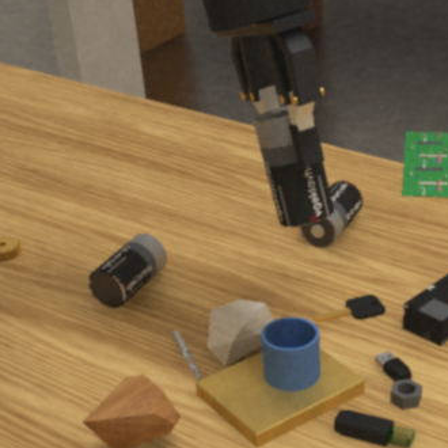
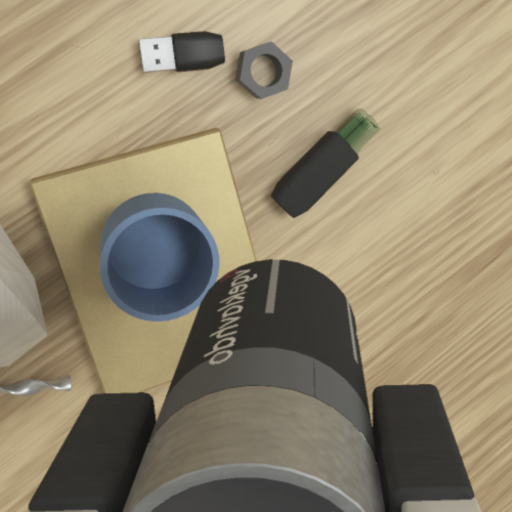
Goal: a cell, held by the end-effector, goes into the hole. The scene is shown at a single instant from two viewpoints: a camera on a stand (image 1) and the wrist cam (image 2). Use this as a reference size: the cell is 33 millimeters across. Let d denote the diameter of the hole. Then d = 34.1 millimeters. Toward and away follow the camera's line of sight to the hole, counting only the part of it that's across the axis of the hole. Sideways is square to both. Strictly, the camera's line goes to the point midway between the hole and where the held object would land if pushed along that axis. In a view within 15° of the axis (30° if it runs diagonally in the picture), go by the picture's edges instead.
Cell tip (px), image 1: x=307, y=217
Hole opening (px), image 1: x=290, y=333
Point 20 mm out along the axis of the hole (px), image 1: x=289, y=307
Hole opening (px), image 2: x=161, y=265
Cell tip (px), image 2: x=275, y=334
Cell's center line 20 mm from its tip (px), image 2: x=270, y=388
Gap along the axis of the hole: 90 mm
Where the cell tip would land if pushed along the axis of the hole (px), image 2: x=208, y=239
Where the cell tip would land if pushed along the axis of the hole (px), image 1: x=310, y=343
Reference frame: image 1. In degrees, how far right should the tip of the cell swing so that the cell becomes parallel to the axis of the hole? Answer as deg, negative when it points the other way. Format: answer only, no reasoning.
-12
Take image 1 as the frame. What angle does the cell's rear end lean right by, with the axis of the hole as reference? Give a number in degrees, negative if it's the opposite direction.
-12
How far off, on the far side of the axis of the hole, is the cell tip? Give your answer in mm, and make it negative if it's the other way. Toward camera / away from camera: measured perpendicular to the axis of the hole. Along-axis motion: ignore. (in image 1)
-12
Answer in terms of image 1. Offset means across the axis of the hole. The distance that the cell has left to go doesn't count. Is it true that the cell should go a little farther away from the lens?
Yes
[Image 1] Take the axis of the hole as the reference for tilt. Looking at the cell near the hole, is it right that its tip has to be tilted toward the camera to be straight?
No
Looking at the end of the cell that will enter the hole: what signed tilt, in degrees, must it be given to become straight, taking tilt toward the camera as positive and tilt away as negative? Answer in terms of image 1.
-14°
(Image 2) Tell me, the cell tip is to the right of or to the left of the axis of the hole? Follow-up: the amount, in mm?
18 mm right
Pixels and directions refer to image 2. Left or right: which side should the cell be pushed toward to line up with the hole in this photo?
left
